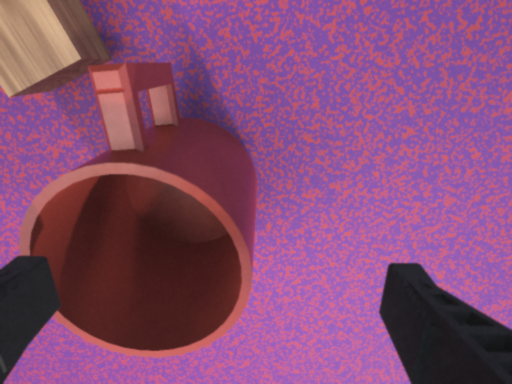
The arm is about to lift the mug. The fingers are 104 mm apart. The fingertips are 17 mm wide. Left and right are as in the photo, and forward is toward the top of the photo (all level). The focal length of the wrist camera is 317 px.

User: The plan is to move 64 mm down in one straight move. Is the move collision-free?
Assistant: No

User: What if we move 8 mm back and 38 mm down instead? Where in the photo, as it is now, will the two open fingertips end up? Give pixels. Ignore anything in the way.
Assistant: [113, 241] and [349, 245]
